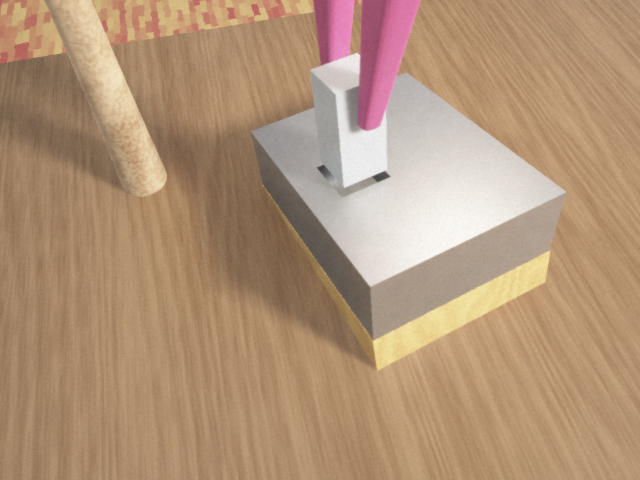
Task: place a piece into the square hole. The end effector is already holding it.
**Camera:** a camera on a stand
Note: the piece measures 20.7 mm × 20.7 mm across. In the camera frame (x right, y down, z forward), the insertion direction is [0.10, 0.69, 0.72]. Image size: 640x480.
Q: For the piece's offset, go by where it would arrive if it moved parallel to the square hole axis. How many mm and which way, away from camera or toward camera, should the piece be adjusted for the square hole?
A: 1 mm toward the camera.
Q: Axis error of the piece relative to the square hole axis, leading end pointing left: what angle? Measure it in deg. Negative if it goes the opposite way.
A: 0.2
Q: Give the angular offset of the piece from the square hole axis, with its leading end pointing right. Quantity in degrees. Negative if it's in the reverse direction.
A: -0.2
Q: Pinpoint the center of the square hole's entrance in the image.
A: (352, 172)
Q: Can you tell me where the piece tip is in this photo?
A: (353, 165)
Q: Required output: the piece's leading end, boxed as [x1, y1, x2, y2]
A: [321, 144, 386, 187]
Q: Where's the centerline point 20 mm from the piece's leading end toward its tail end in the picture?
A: (350, 126)
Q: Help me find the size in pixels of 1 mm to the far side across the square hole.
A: 1.5
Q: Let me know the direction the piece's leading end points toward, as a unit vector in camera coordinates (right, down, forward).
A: [0.10, 0.68, 0.72]
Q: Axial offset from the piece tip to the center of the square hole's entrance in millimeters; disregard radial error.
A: 3 mm
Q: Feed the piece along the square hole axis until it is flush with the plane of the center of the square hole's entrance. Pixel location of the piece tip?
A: (353, 170)
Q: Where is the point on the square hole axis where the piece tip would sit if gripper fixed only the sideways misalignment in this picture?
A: (352, 167)
